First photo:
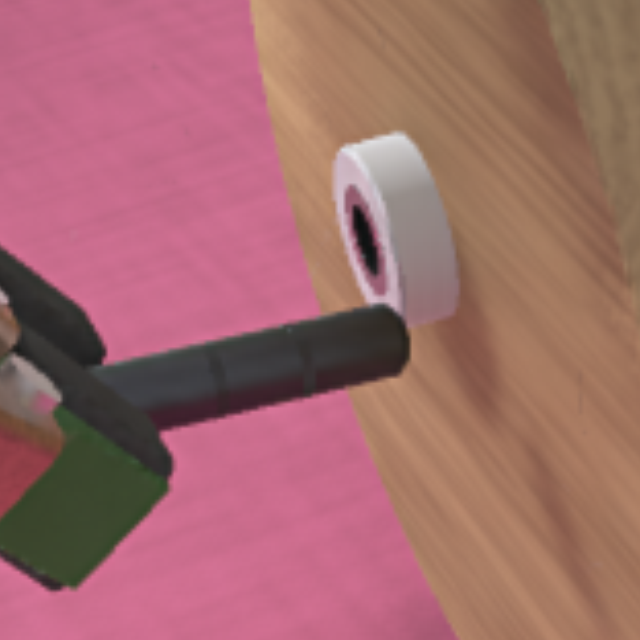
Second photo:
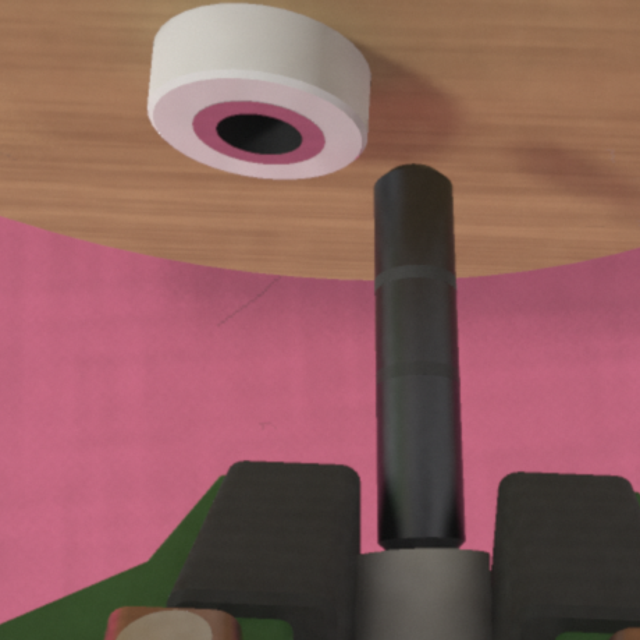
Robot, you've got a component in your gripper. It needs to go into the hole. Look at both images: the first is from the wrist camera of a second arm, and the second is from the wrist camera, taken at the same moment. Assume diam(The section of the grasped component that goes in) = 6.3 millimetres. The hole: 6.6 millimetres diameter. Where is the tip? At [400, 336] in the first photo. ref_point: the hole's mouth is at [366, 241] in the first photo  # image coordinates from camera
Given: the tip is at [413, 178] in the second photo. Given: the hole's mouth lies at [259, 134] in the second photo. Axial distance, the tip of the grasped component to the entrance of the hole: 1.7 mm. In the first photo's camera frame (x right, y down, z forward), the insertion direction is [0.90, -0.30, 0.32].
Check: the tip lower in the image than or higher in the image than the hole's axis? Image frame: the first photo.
Lower
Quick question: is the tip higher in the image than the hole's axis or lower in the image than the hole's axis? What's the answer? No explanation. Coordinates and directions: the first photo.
Lower
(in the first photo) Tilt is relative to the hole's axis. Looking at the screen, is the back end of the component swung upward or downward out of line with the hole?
upward
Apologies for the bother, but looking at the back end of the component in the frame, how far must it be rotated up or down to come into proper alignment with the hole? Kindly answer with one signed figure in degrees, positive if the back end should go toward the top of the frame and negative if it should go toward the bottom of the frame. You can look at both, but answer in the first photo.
-3°
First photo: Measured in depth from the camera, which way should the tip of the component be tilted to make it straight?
Toward the camera
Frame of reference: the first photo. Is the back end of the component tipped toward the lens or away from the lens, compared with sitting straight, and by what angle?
Toward the lens, 6°
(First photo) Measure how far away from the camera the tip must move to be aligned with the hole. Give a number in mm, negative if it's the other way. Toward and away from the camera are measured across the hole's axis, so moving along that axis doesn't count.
8.7
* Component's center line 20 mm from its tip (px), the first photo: [174, 388]
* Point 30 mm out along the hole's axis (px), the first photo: [29, 334]
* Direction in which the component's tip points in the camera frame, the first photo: [0.87, -0.25, 0.42]
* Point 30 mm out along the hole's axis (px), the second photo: [230, 526]
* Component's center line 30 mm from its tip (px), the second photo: [421, 555]
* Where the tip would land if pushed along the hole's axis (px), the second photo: [413, 158]
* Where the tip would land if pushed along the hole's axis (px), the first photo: [419, 331]
